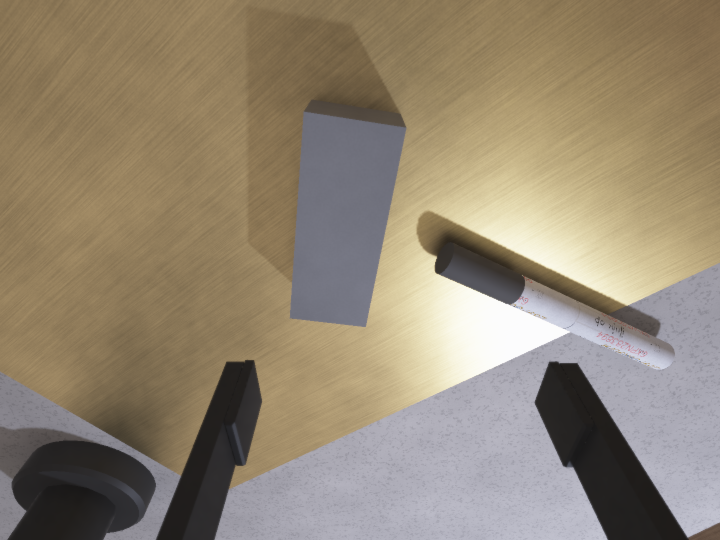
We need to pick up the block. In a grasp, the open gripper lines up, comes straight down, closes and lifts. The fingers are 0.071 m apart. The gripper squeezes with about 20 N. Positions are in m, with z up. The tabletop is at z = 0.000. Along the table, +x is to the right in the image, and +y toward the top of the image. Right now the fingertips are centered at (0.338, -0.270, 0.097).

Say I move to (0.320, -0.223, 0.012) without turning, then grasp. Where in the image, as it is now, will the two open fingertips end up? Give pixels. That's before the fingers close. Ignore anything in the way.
(242, 116) and (433, 117)

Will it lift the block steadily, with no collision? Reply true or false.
true
